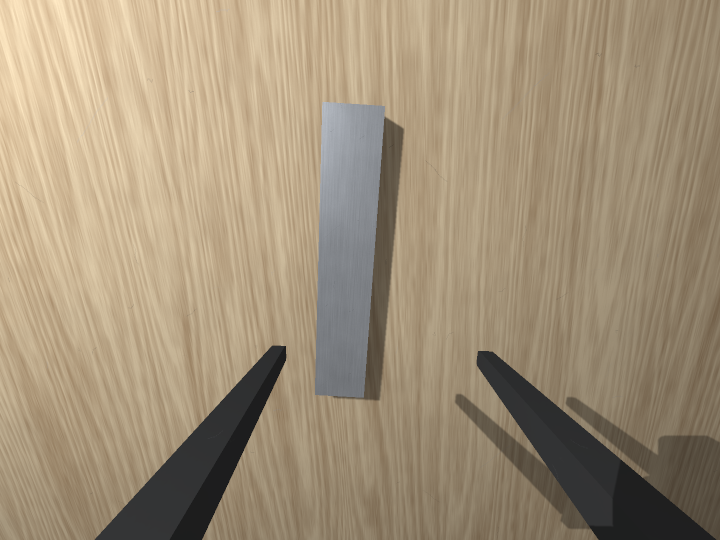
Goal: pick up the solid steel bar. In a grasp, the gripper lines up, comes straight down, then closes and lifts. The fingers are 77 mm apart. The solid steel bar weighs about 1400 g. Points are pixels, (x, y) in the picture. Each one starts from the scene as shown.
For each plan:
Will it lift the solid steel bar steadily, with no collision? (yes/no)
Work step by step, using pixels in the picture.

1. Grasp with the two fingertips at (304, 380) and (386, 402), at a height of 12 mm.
Way in: clear.
The fingers overlap it by 6 mm from their tips.
They meet a corner or a slope.
That's too steep for friction to hold.
Answer: no

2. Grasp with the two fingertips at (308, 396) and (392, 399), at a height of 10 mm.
Way in: clear.
Between the pads: nothing. They close 4 mm to the side of it.
Answer: no

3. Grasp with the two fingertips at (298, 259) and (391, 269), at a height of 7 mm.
Way in: clear.
The fingers overlap it by 11 mm from their tips.
Width at the pads: 43 mm
Once gripped, the pads press on it head-on.
Weight: about 1400 g
Center of mass: (346, 265), 1 mm horizontally from the middle of where it's gripped
The pads can hold that.
Answer: yes
